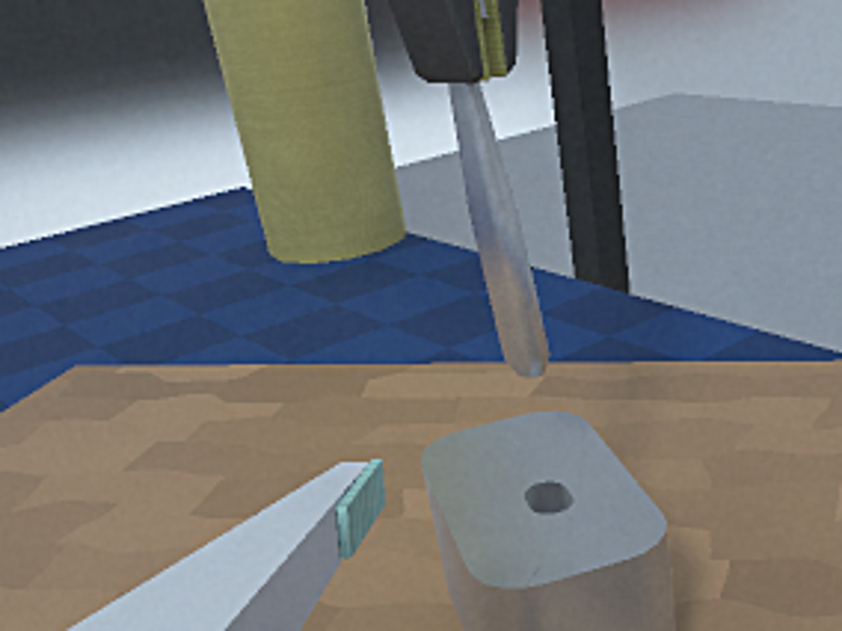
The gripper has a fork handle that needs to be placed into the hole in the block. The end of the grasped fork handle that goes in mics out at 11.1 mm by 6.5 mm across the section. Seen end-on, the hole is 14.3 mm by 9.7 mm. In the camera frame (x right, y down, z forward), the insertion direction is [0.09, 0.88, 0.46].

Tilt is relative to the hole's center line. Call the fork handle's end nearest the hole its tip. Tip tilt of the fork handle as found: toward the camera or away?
As found, the tip is tilted 3° toward the camera.
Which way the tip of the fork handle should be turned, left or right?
It should be turned to the left.
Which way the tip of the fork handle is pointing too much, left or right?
It points too much to the right.
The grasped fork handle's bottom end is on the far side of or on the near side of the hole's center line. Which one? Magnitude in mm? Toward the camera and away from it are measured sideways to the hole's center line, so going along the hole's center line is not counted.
far side, 5.2 mm
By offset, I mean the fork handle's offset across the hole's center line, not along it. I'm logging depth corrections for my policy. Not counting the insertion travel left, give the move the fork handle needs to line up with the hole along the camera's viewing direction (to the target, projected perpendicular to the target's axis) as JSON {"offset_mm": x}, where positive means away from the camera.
{"offset_mm": -5.2}
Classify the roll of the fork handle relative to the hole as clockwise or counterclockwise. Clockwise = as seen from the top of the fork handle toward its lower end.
counterclockwise
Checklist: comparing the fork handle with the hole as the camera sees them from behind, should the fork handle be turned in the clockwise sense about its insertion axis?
Yes
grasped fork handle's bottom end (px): (530, 373)
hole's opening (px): (548, 497)
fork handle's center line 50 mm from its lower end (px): (475, 135)
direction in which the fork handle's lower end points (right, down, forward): [0.17, 0.89, 0.41]
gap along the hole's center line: 27.8 mm
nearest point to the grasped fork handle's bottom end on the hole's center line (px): (531, 383)
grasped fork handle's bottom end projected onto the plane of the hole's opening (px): (547, 485)
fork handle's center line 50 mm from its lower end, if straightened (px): (494, 135)
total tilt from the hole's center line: 5°
